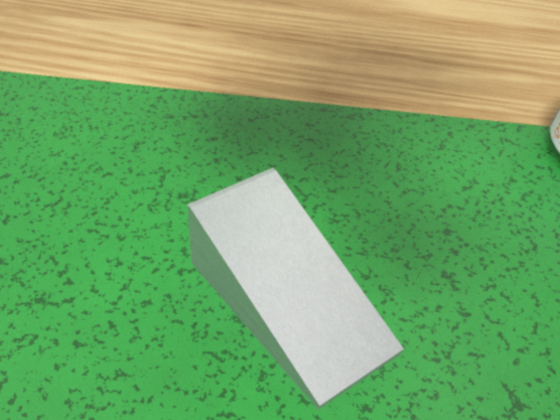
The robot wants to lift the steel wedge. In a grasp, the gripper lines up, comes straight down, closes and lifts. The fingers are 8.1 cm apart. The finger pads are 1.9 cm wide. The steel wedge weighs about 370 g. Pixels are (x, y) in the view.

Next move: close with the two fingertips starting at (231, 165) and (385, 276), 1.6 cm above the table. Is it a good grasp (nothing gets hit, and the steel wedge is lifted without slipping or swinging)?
No
